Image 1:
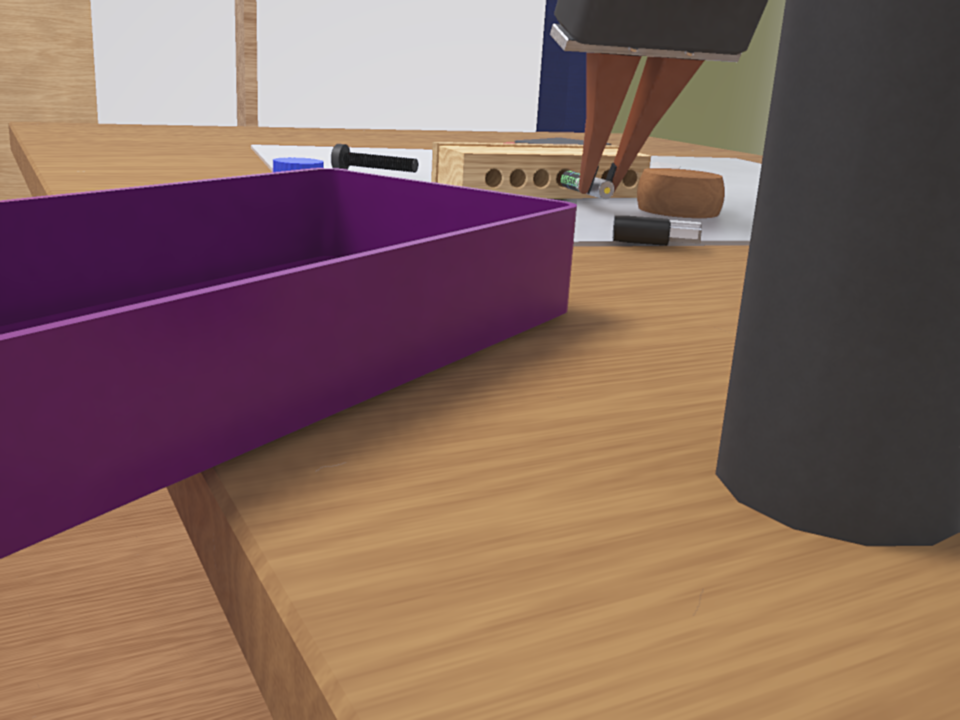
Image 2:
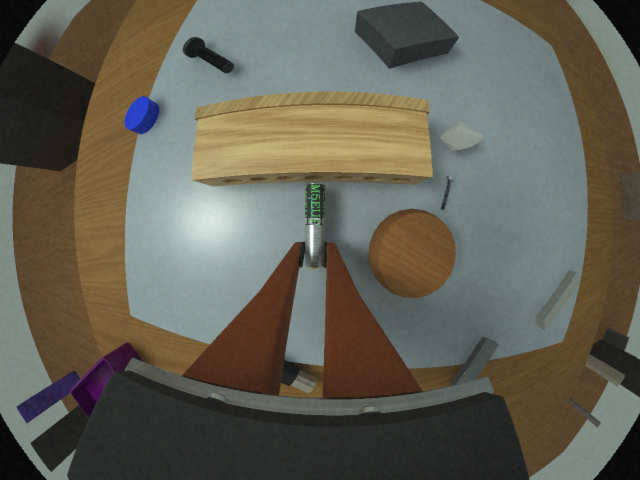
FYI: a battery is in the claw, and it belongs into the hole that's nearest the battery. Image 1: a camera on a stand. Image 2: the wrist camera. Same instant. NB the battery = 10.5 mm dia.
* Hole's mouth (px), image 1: (564, 178)
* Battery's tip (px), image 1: (568, 179)
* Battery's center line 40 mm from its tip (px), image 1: (602, 189)
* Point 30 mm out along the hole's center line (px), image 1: (590, 185)
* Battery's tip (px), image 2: (315, 185)
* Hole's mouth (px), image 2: (314, 177)
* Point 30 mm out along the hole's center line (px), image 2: (314, 233)
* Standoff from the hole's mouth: 4.0 mm
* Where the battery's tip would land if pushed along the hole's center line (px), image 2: (315, 177)
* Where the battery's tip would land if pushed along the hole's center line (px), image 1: (565, 178)
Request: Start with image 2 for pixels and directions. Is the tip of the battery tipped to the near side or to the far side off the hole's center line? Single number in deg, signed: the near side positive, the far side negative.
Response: 0
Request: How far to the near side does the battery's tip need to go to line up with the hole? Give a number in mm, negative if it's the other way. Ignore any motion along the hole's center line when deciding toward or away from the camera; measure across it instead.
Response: 0.0
